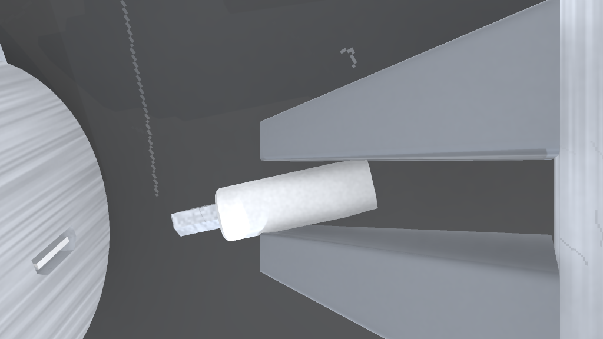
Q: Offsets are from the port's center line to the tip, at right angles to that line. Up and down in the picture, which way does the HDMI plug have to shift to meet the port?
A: Down
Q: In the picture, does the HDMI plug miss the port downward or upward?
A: It misses upward in the picture.
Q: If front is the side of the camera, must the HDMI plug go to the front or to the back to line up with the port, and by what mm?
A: To the back, 4 mm.
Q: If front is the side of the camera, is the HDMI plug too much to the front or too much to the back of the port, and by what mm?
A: Too much to the front, 4 mm.
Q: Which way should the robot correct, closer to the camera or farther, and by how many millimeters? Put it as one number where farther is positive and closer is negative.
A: +4 mm
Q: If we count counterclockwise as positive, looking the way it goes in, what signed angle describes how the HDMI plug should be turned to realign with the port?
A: 21°
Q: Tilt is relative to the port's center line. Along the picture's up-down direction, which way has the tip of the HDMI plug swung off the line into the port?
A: Downward
